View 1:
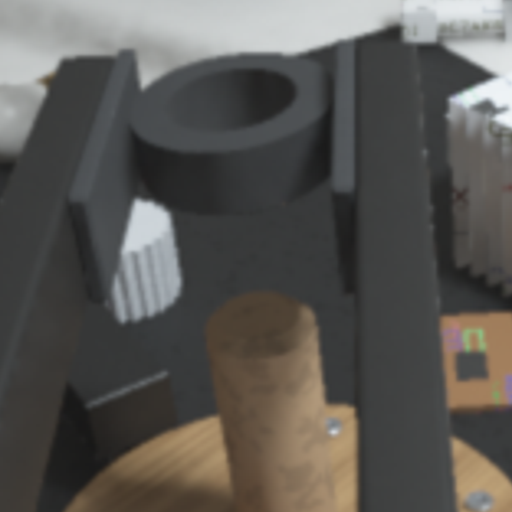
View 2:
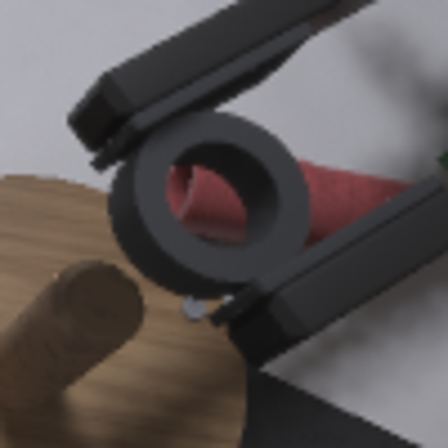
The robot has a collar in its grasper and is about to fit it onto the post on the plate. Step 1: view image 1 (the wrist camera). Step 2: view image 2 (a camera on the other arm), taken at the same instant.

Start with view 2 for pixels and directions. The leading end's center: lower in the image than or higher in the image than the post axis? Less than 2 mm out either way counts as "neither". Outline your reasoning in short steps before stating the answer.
Leading end at [192, 217], post at [101, 300]
Gap along the axis ≈ 29.3 mm
Pushed straight on, it lands at [121, 279]
Its miss has a component of 20.9 px up in the image
Scale that way ≈ 5.44 px/mm
Offset = 20.9 / 5.44 = 3.8 mm
Final answer: Higher
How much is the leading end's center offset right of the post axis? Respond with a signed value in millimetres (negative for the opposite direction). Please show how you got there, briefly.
Leading end at [192, 217], post at [101, 300]
Gap along the axis ≈ 29.3 mm
Pushed straight on, it lands at [121, 279]
Its miss has a component of 22.7 px right
Scale that way ≈ 5.66 px/mm
Offset = 22.7 / 5.66 = 4.0 mm
Final answer: 4.0
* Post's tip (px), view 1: [258, 315]
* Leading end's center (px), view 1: [242, 160]
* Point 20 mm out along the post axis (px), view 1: [243, 200]
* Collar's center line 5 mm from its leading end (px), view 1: [236, 128]
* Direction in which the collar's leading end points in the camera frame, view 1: [0.07, 0.90, 0.42]
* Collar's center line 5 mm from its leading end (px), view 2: [208, 205]
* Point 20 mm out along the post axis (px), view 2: [146, 260]
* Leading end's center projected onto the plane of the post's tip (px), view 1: [264, 336]
